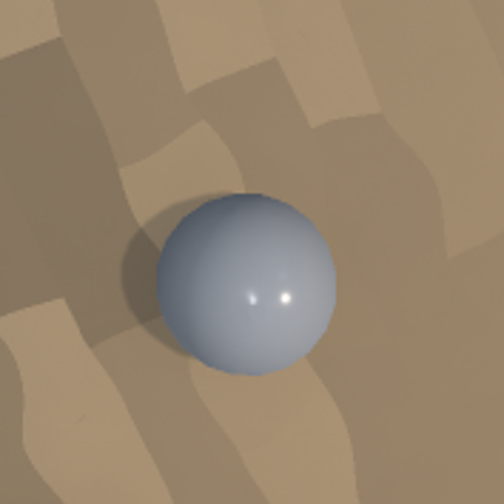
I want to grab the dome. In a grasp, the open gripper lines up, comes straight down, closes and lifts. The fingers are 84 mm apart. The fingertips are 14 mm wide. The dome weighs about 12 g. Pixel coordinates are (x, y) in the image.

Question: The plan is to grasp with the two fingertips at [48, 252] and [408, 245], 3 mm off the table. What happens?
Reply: It's held firmly, and lifts cleanly.
